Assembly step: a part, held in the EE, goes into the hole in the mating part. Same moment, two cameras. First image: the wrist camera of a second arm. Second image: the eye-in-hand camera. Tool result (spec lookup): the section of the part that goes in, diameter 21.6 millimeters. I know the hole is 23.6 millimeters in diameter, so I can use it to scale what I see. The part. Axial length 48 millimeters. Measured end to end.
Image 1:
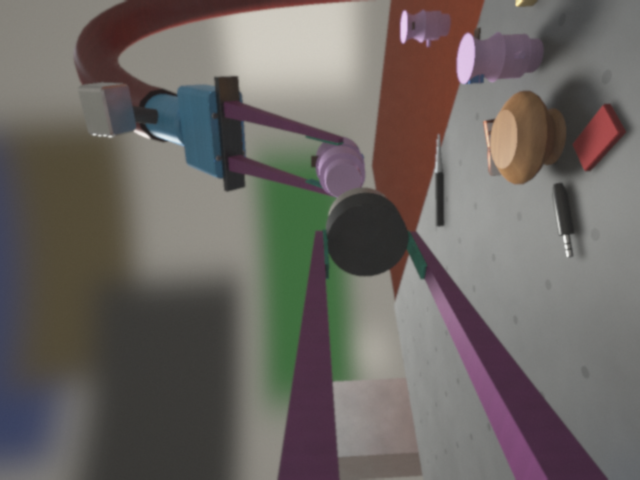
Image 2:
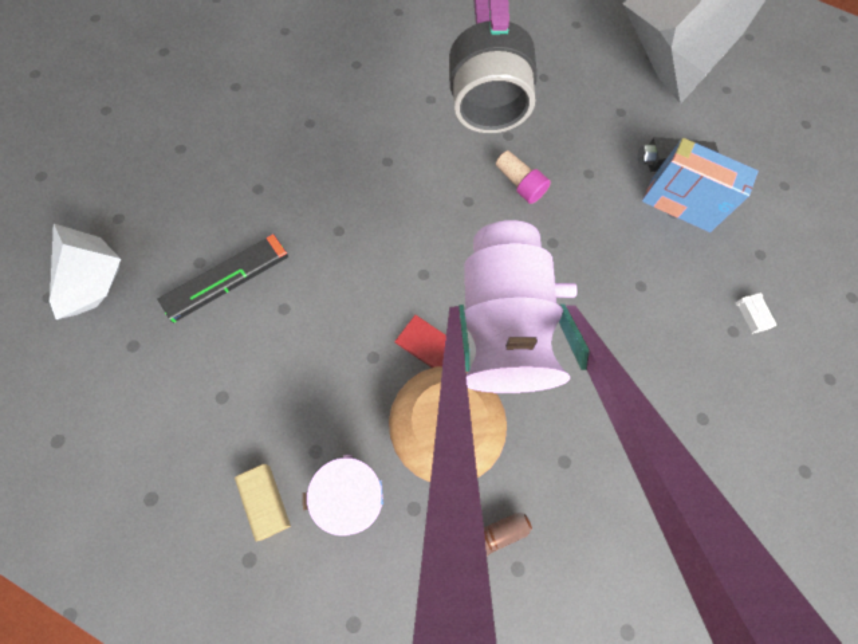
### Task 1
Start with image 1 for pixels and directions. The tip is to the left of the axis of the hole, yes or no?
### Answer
yes

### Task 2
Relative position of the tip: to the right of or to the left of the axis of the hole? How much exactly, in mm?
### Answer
3.7 mm left

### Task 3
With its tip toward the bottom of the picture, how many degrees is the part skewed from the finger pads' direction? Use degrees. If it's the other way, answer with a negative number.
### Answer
0
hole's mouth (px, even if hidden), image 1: (360, 218)
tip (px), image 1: (343, 181)
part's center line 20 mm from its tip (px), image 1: (341, 171)
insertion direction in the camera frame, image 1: [0.02, 0.44, -0.90]
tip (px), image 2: (506, 236)
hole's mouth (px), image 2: (494, 106)
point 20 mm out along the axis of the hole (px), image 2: (497, 152)
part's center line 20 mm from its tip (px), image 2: (509, 293)
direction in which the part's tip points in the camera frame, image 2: [-0.01, -0.94, 0.34]
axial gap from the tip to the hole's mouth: 55.8 mm
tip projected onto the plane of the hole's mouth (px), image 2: (497, 99)
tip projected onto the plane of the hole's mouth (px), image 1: (352, 219)
